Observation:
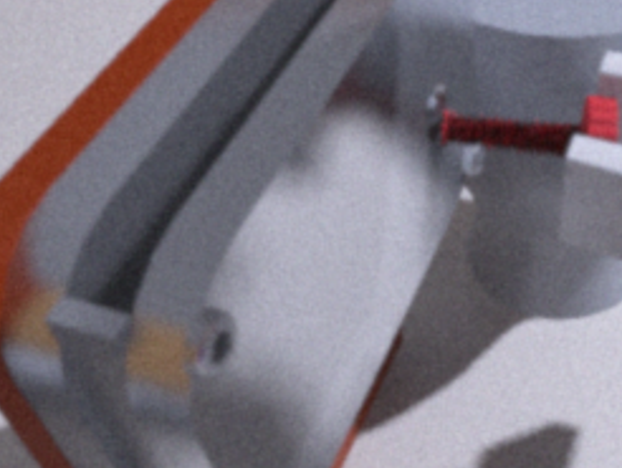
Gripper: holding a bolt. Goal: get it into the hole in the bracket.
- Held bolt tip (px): [443, 128]
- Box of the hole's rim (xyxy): [428, 92, 443, 134]

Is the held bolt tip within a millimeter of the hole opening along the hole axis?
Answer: Yes
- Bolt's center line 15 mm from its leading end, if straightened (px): [537, 147]

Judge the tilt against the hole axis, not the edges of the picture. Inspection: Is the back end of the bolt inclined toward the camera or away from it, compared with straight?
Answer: The back end is inclined 15° away from the camera.

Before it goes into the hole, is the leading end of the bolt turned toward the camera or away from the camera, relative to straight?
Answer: toward
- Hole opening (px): [435, 113]

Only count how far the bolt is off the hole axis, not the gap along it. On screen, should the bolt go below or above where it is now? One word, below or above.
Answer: above

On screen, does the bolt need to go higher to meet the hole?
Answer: Yes

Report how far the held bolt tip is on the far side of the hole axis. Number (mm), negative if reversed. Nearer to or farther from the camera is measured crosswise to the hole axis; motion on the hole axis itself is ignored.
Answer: 2.3

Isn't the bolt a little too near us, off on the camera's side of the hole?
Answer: No

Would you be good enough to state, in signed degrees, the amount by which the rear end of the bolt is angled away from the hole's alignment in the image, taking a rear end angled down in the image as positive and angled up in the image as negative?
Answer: -6°

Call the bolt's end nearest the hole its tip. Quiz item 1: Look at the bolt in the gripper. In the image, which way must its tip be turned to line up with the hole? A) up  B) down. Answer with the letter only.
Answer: A
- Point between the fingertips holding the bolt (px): [583, 145]
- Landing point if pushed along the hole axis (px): [437, 127]
